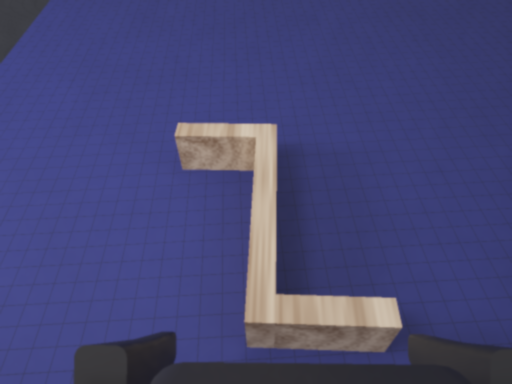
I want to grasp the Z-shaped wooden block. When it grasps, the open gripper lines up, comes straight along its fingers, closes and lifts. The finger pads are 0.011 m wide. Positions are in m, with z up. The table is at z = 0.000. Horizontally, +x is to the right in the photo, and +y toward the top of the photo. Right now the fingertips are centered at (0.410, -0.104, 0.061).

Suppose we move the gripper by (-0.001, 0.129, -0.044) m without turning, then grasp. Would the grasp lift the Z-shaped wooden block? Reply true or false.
true
